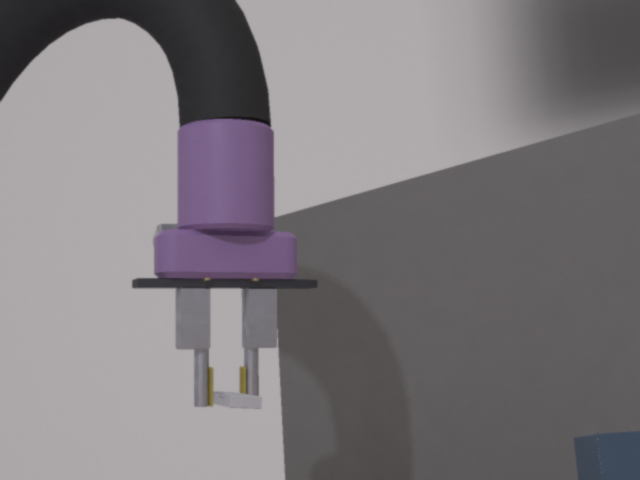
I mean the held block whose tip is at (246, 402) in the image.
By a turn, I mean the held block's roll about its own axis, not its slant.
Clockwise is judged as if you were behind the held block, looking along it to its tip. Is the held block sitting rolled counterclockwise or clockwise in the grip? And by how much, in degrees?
Counterclockwise, 4°
